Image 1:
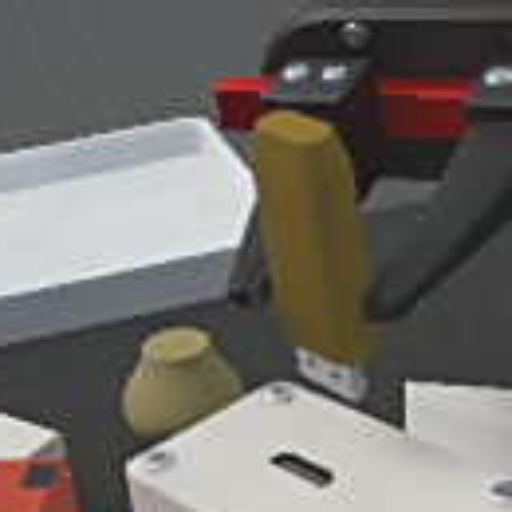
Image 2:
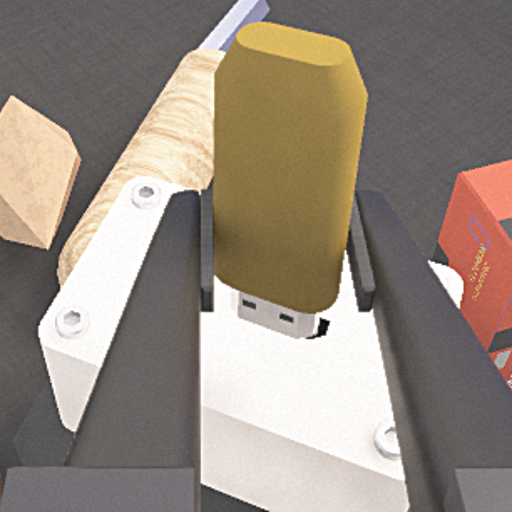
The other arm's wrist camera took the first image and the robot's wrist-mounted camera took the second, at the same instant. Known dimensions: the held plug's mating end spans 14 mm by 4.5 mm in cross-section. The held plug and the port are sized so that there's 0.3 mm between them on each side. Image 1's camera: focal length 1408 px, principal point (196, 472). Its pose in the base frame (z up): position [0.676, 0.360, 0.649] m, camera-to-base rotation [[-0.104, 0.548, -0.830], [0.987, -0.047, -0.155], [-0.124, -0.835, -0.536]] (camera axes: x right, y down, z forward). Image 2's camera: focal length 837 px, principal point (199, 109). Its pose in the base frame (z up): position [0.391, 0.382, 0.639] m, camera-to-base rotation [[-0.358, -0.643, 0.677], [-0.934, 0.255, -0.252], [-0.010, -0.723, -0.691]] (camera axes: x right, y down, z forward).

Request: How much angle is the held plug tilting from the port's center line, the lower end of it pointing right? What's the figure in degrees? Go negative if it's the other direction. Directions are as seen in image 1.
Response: 4

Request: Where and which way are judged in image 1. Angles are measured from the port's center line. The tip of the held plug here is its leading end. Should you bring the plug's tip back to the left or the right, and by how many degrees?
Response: The left, 4°
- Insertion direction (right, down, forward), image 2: [0.01, 0.72, 0.69]
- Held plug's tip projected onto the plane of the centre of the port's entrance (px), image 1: (341, 446)
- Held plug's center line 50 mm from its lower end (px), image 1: (293, 129)

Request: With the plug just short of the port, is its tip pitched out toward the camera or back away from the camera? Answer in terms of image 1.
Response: Back away from the camera

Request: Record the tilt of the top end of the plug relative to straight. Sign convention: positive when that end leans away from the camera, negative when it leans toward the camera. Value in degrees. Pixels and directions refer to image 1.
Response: -7°
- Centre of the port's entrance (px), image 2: (286, 319)
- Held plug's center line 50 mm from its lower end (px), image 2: (292, 46)
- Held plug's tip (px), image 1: (336, 382)
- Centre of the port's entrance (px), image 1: (303, 468)
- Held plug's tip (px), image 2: (271, 319)

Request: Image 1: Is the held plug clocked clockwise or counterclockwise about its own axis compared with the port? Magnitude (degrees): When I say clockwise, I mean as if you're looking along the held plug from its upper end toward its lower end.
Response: Clockwise, 3 degrees
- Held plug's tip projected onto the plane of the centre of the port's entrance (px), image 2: (267, 364)

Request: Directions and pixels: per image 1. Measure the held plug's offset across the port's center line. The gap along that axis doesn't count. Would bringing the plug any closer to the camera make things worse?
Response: No

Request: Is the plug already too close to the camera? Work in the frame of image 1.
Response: No
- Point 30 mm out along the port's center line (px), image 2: (299, 209)

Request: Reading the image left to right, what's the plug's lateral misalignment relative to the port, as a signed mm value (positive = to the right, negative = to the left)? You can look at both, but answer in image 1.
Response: +7 mm

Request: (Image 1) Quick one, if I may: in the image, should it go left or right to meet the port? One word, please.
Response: left
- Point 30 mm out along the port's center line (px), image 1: (288, 321)
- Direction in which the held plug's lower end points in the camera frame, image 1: [0.20, 0.75, 0.63]
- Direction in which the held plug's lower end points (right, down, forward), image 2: [0.00, 0.81, 0.58]
